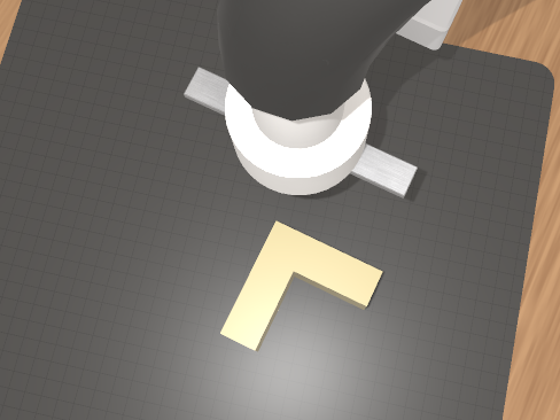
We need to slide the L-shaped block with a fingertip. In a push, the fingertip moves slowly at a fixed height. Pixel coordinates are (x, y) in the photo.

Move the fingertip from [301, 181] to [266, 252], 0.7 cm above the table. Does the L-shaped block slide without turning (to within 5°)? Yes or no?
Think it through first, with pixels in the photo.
In the photo, it goes mostly down.
The center of mass is at [294, 281].
The push's line passes left of the center of mass.
Pushing down, left of the center of mass, turns it counterclockwise.
Answer: No
